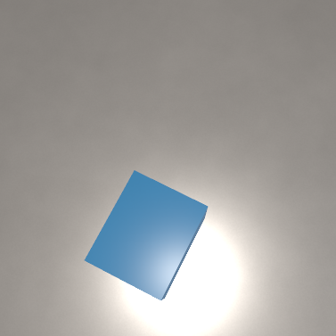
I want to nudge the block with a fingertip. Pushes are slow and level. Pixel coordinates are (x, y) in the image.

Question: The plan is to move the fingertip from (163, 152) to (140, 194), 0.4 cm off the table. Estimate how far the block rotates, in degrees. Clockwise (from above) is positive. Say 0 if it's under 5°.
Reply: -8

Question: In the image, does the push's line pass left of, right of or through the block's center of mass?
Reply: Left of it

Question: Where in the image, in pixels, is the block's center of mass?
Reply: (150, 237)
